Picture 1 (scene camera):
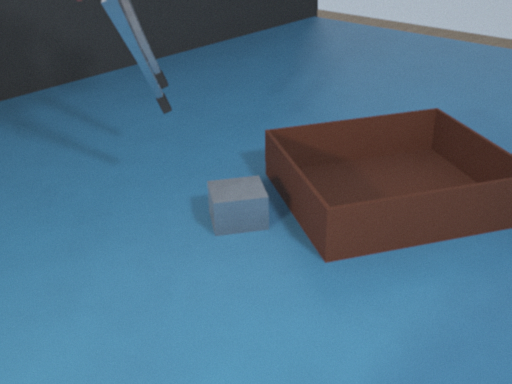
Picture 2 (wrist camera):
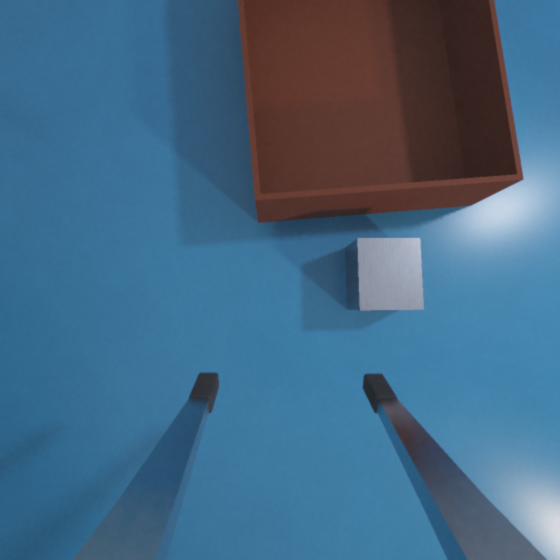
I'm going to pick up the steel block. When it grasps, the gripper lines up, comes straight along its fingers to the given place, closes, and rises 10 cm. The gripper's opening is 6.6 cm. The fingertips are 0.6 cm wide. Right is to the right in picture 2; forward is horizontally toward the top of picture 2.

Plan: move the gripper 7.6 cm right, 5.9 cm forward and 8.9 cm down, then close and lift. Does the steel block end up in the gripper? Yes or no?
Yes
